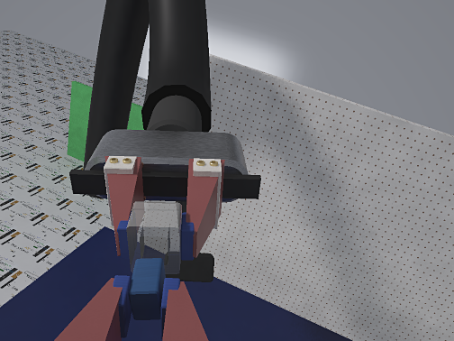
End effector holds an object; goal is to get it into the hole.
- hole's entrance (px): (154, 251)
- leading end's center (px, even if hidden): (151, 271)
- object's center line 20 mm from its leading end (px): (146, 303)
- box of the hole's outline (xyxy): [139, 236, 168, 265]
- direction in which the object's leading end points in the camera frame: [0.00, -0.56, 0.83]
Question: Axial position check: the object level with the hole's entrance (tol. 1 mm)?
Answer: no
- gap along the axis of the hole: 12 mm
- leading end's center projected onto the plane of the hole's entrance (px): (154, 254)
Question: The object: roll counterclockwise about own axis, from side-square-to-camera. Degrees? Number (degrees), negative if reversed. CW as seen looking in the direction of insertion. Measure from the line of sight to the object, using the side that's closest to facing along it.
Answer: 14
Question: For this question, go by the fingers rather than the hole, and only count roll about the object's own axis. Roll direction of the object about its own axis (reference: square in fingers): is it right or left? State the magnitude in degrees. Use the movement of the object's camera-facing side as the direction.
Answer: left, 7°
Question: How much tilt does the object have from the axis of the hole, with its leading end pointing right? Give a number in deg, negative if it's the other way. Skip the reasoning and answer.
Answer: 0
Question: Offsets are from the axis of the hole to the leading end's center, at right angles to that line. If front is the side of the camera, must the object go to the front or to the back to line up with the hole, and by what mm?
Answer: To the front, 2 mm.
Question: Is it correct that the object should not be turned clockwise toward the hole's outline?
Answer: No
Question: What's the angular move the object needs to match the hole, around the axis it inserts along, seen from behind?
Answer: 5 degrees clockwise
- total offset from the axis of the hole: 2 mm
